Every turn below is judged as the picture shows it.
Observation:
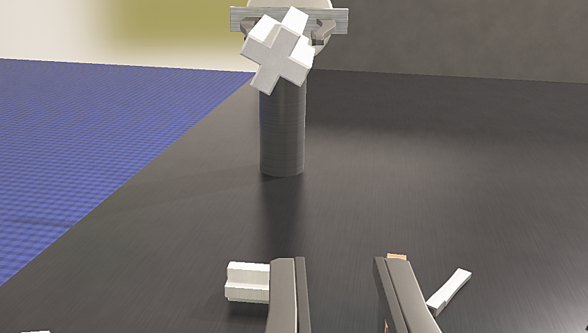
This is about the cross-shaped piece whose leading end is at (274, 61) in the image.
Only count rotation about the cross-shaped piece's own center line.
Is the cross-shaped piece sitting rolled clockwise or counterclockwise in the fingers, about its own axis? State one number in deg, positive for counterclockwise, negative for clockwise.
-27
